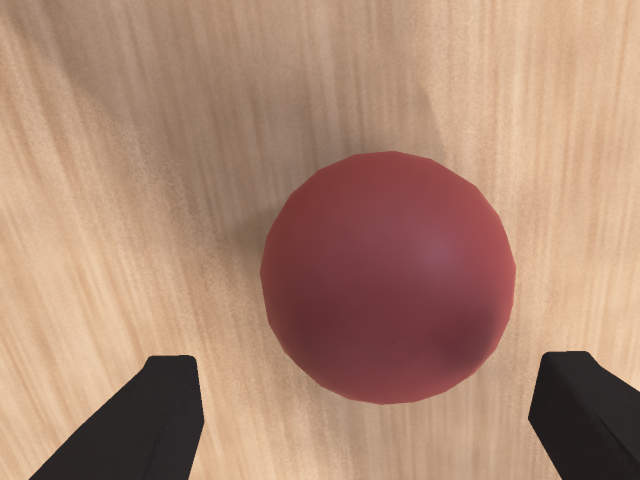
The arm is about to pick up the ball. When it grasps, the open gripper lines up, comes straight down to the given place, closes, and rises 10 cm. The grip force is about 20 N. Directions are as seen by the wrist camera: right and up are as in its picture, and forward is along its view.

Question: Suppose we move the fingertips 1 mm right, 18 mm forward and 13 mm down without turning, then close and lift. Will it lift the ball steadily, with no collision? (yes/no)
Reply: no

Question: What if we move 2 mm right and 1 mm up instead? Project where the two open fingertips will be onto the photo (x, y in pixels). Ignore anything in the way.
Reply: (212, 384) and (544, 380)
